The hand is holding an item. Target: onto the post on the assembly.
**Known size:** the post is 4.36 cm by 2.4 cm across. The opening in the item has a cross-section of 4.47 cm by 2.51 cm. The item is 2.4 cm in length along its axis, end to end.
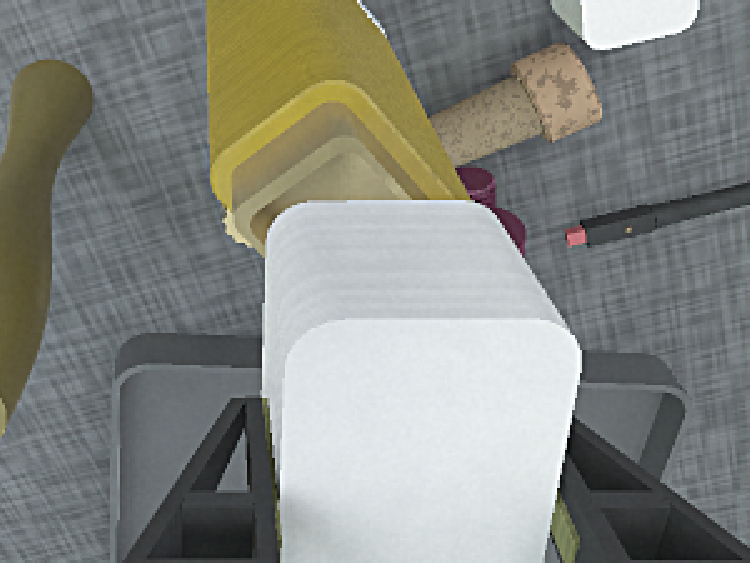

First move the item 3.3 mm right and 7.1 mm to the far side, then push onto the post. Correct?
No. Swing the item's rear end 3° to the far side, pivoting on its leading end. Roll it 41° counterclockwise, as seen from its rear end. Then make that move, and push it straight on.
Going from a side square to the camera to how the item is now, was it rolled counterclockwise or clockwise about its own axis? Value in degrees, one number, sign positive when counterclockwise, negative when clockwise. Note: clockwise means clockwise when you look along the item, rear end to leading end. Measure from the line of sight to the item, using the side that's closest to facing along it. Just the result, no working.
-17
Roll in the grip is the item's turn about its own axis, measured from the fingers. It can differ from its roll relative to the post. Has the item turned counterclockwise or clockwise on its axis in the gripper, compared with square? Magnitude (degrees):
0°
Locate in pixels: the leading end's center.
[373, 366]
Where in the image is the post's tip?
[368, 263]
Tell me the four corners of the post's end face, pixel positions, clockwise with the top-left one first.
[224, 217], [348, 127], [506, 306], [386, 380]
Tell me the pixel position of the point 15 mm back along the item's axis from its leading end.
[397, 451]
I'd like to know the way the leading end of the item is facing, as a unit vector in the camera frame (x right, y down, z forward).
[0.00, -0.39, 0.92]
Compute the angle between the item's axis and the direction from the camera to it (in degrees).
39
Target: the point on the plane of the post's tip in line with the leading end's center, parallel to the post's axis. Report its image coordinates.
[339, 232]
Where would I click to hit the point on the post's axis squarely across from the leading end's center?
[409, 401]
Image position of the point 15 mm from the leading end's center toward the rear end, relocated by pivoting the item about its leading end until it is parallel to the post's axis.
[396, 457]
